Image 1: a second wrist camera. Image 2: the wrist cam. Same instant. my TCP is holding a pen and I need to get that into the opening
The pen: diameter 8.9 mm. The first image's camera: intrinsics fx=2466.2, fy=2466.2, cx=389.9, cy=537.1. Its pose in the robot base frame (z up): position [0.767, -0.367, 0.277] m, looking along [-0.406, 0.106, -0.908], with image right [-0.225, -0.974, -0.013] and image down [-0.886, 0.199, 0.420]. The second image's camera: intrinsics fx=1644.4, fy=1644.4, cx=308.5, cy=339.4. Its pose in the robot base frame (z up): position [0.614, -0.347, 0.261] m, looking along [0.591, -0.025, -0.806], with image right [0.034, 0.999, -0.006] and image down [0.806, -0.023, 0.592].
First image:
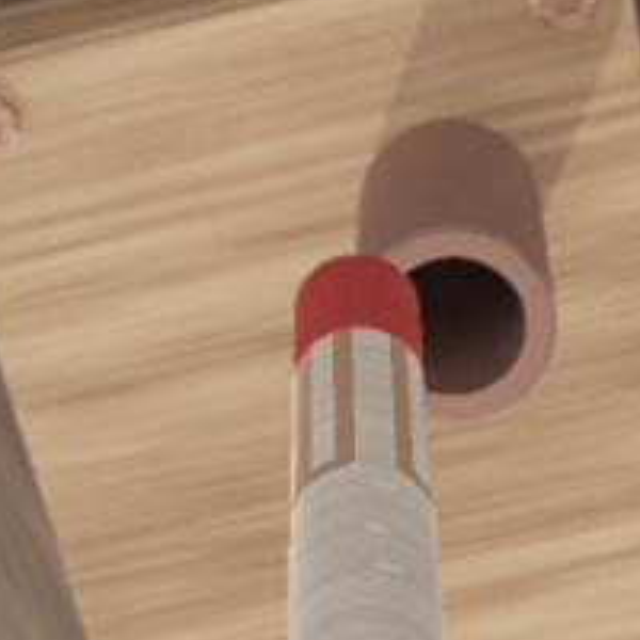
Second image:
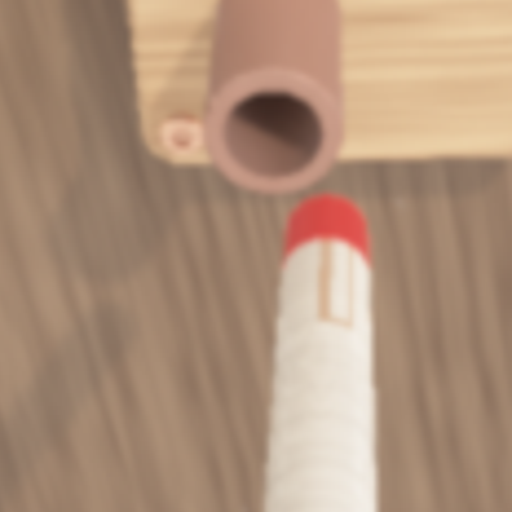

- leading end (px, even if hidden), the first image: (356, 303)
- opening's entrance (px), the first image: (453, 327)
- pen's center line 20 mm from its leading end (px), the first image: (360, 443)
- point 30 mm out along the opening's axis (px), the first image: (457, 485)
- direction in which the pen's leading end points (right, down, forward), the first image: [-0.03, -0.53, 0.85]
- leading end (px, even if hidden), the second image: (326, 228)
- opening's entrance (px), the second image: (273, 134)
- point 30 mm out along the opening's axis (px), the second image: (265, 286)
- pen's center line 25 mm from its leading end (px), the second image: (323, 337)
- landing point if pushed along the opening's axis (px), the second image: (326, 184)
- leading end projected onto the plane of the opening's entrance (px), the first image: (359, 261)
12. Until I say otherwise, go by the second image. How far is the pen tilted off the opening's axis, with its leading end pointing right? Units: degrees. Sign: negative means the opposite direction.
1
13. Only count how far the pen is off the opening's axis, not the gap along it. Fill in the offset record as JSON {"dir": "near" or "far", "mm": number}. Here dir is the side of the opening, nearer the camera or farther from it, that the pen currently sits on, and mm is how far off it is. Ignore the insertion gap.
{"dir": "far", "mm": 6.3}
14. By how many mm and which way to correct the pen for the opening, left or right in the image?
6.1 mm left
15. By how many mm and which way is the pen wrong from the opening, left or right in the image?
6.1 mm right
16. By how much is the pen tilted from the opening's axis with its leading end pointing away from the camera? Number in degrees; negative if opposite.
8
